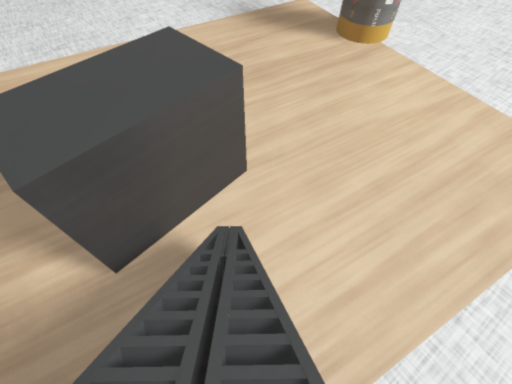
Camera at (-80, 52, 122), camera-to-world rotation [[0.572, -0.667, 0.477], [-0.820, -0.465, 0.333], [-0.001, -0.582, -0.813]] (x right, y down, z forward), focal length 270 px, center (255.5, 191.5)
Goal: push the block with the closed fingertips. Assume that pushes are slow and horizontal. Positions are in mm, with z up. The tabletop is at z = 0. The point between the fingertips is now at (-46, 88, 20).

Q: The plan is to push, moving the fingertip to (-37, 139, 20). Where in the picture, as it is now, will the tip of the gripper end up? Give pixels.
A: (159, 170)

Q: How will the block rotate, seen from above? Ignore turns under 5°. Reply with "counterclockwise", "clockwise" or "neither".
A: neither
